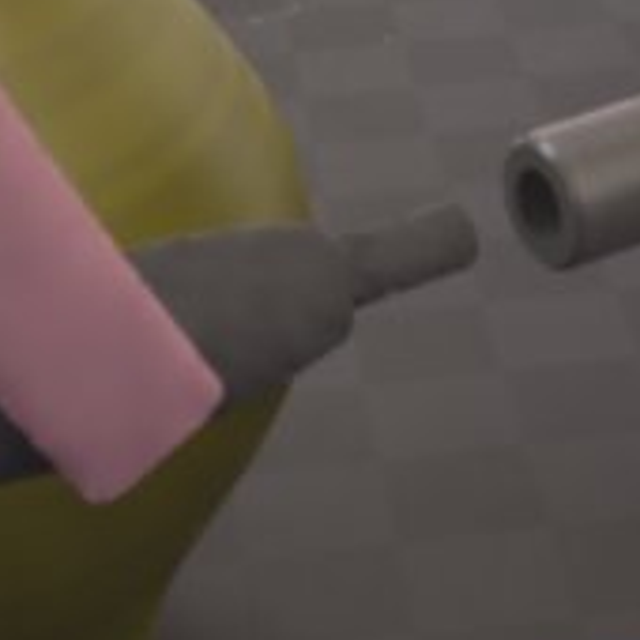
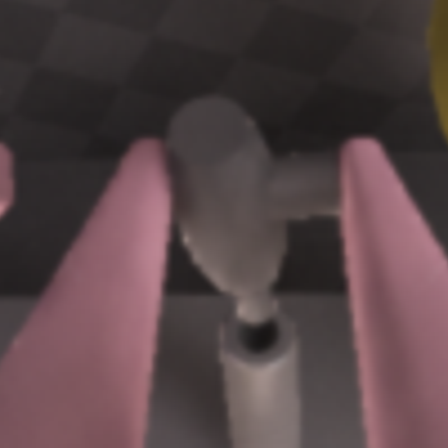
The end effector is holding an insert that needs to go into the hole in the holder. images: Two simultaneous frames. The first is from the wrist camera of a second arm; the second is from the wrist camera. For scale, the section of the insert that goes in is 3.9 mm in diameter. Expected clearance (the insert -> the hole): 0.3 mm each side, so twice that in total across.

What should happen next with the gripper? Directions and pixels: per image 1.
Tilt the insert's rear end 5.4° further from the camera, pivoting on its tip. Then push it straight in.
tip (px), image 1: (457, 235)
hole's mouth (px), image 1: (538, 205)
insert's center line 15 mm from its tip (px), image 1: (232, 313)
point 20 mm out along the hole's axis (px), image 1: (229, 310)
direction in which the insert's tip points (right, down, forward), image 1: [0.80, -0.31, 0.52]
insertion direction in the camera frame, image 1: [0.85, -0.31, 0.44]
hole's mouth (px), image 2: (258, 333)
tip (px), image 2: (256, 306)
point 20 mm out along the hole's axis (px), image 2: (250, 233)
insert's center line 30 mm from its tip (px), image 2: (214, 153)
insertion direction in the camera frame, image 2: [0.04, 0.66, 0.75]
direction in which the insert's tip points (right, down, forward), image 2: [0.12, 0.63, 0.77]
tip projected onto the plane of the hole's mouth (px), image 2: (258, 332)
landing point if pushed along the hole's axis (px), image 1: (538, 207)
